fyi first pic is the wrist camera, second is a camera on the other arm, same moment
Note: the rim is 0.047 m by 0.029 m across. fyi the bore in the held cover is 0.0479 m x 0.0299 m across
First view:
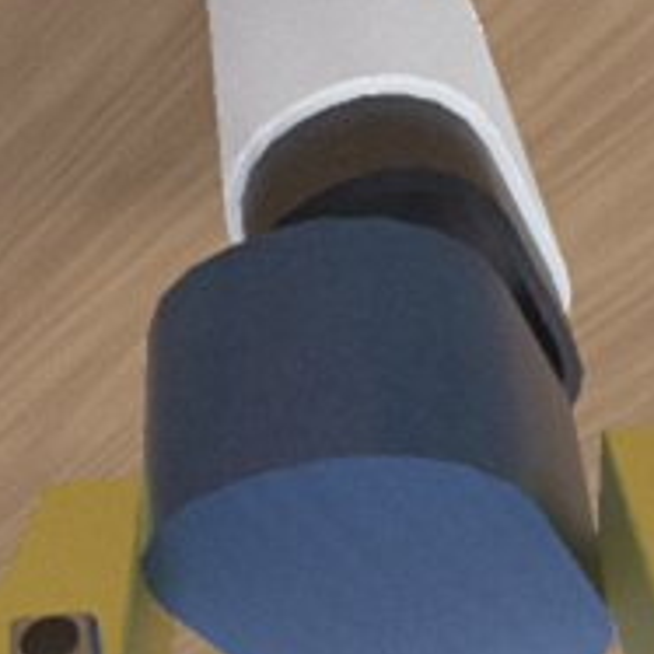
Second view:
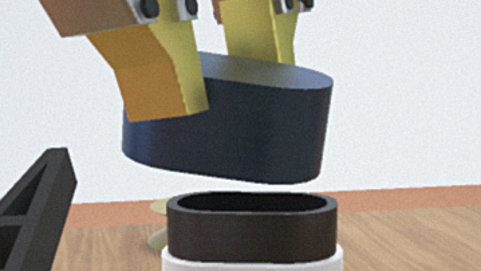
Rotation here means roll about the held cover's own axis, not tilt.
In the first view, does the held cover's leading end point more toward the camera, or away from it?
away
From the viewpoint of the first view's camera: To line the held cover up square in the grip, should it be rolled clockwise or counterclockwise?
clockwise
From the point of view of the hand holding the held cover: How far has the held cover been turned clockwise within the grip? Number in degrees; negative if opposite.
-21
